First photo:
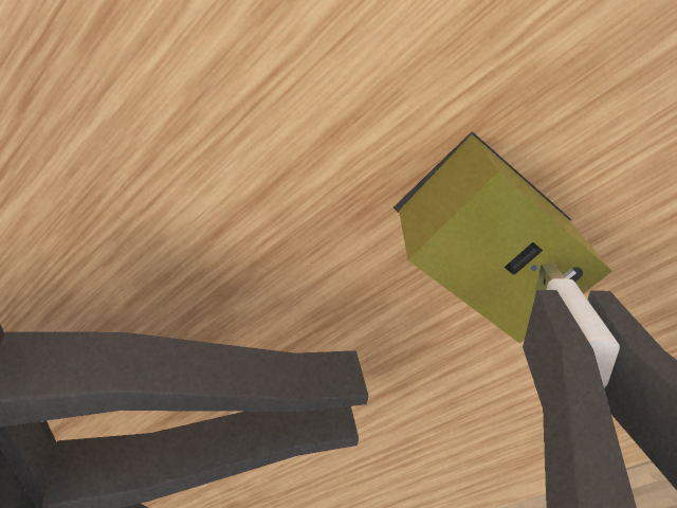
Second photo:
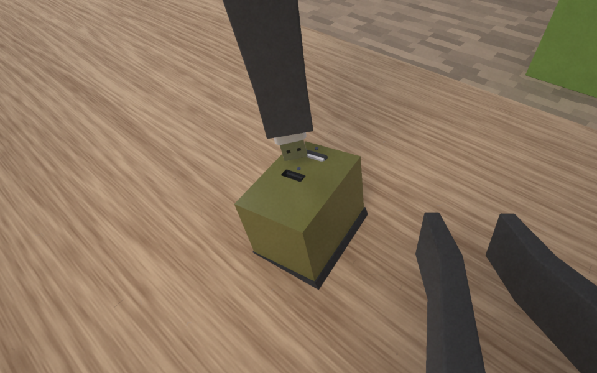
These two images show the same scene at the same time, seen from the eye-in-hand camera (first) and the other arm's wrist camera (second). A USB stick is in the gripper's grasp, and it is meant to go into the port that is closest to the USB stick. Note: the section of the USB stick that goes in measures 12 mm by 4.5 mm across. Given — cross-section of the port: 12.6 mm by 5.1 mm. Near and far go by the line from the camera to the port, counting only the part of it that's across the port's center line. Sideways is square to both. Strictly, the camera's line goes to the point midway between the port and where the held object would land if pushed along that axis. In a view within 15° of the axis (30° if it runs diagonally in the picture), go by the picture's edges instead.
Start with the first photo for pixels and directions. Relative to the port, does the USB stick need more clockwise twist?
Yes.
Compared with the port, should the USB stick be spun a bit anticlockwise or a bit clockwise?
clockwise
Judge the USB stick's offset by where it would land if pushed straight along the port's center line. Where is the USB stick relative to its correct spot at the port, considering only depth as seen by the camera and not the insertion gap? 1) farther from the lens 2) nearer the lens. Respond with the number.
1
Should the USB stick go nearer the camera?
Yes
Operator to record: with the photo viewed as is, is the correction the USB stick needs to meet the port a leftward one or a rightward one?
Leftward
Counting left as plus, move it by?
2 mm
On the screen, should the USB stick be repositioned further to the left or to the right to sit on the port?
It should be repositioned further to the left.
